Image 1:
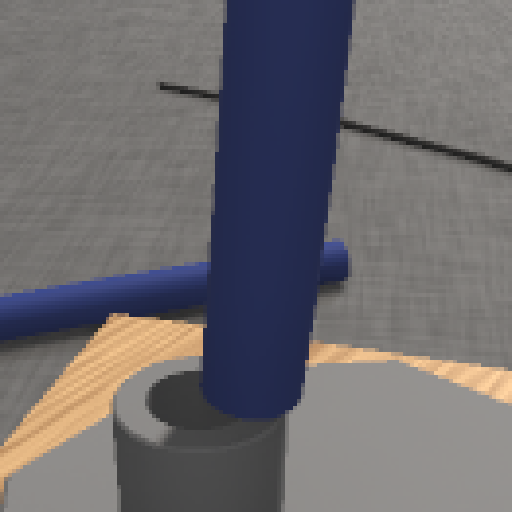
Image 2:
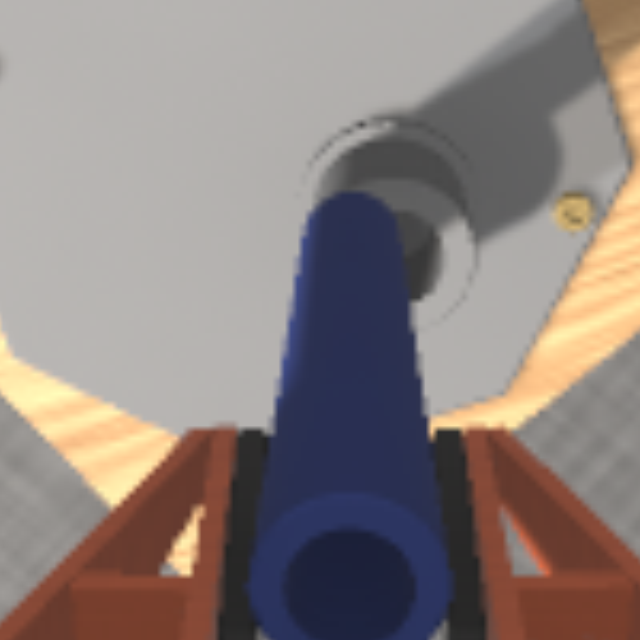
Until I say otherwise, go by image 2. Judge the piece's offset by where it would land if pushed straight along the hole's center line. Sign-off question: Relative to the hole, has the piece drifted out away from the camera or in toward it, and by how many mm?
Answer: In toward the camera, 3.5 mm
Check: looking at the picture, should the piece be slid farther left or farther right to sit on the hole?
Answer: Farther right
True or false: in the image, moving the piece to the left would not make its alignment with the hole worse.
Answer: False
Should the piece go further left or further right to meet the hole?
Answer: right
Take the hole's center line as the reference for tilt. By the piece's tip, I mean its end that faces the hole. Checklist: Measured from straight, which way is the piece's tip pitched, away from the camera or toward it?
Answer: The tip is pitched 8° away from the camera.
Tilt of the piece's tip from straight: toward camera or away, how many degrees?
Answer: Away, 8°
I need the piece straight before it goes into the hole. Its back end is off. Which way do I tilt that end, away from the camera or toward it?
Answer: Away from the camera.
